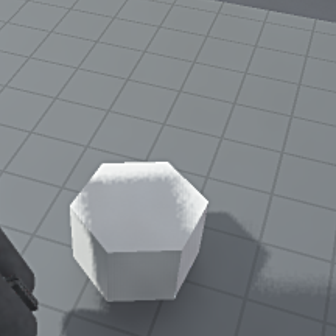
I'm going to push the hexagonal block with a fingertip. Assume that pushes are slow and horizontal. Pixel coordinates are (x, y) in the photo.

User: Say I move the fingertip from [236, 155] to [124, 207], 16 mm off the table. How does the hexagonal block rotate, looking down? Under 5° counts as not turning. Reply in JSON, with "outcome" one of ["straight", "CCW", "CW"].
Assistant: {"outcome": "CCW"}
